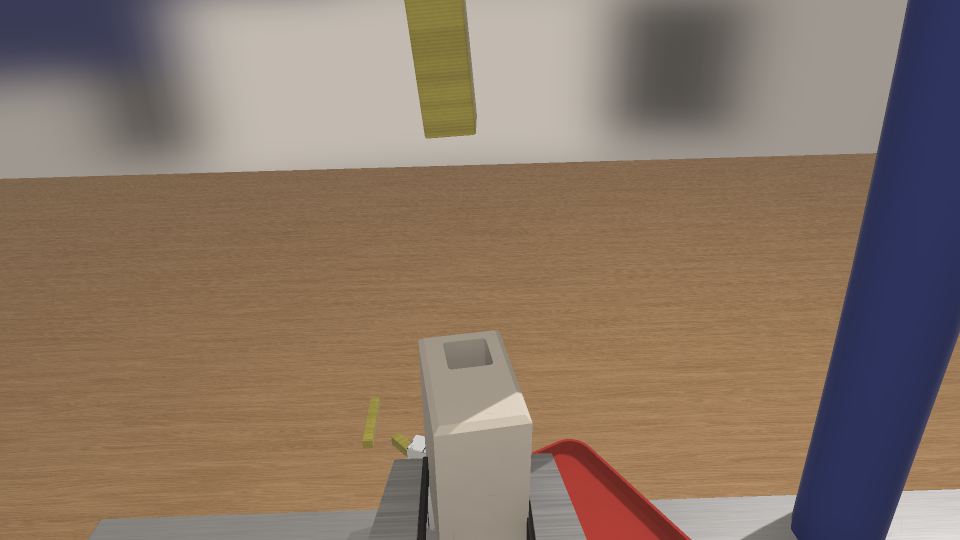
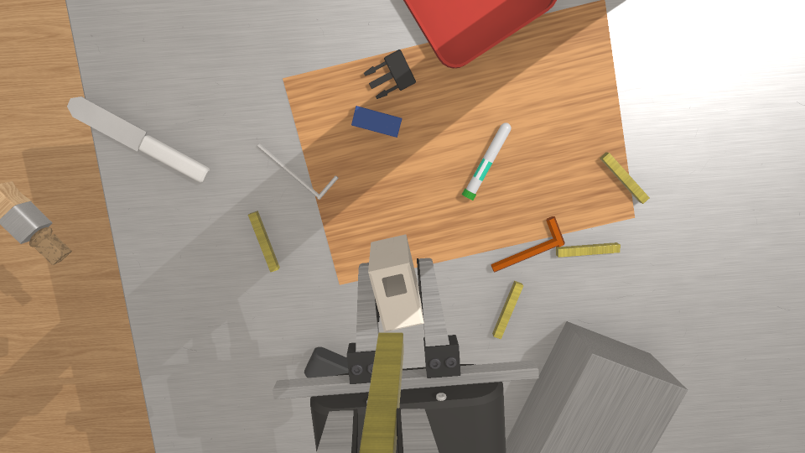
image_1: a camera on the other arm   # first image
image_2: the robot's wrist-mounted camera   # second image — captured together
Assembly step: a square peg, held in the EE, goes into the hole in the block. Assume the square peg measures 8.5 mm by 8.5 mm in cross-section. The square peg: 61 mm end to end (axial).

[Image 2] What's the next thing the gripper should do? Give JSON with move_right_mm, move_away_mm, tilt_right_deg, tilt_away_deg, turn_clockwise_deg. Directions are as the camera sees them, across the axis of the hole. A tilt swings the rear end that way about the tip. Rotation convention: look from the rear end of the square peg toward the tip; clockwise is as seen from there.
{"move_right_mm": 1.8, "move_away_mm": -0.4, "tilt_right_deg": 5, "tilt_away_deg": -6, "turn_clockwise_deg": -12}
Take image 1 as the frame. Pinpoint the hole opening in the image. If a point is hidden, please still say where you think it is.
(467,353)
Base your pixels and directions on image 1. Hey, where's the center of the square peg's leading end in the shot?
(451,127)
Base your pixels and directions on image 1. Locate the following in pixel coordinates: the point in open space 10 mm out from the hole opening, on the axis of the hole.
(466,313)
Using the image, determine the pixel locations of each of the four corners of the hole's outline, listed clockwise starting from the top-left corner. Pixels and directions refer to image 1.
(442,342), (485,338), (493,364), (448,369)
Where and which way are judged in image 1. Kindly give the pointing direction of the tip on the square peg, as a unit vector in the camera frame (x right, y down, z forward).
[0.09, 0.81, 0.58]
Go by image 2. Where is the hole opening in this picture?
(394,285)
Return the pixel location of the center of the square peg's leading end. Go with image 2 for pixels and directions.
(391,342)
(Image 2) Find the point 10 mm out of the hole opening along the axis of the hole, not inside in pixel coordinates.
(394,295)
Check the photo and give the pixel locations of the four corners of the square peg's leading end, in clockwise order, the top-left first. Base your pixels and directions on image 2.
(378,332), (403,332), (403,353), (379,352)
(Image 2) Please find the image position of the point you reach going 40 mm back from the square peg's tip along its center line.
(380,430)
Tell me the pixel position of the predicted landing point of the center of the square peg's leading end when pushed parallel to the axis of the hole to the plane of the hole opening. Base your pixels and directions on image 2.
(390,286)
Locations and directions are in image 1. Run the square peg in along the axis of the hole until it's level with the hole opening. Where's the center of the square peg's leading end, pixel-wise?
(458,354)
